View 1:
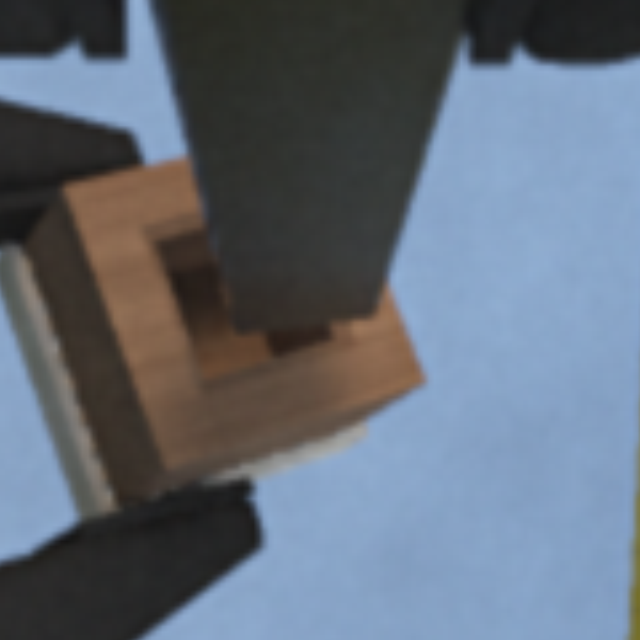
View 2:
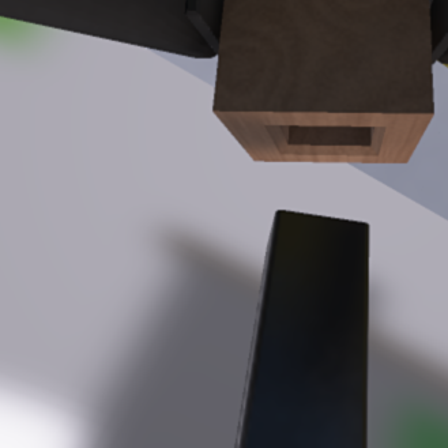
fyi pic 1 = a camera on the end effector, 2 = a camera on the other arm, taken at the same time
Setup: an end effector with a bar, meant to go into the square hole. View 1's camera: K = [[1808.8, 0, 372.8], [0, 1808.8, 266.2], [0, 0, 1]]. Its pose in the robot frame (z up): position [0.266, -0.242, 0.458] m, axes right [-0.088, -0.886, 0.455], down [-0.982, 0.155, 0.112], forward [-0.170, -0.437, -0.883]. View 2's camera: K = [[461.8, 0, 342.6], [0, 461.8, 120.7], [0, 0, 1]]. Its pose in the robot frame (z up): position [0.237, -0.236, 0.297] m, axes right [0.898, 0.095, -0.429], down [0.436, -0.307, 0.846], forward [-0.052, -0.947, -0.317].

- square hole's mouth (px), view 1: (249, 286)
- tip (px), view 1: (296, 254)
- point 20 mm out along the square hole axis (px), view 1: (312, 227)
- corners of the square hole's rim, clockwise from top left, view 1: (156, 236), (288, 201), (340, 335), (208, 376)
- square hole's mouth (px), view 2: (327, 142)
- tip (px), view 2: (315, 236)
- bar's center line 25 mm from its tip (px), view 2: (299, 412)
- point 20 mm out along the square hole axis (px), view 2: (324, 258)
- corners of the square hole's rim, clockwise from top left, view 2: (275, 128), (375, 129), (370, 153), (287, 152)
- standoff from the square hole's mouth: 1.66 cm
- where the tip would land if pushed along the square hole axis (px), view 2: (318, 140)
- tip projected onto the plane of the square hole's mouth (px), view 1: (245, 301)
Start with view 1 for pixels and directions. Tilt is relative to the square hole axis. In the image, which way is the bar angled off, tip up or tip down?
Tip up
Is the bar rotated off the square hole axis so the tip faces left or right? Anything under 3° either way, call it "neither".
right
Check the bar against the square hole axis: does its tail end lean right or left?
left
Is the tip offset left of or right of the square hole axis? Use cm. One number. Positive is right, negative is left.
-0.05
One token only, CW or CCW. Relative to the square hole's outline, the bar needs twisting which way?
CCW
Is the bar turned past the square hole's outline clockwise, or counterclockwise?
clockwise
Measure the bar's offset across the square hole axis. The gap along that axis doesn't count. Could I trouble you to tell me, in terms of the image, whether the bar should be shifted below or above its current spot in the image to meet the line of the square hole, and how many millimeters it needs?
Above, 1.8 mm
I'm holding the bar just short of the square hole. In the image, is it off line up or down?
down
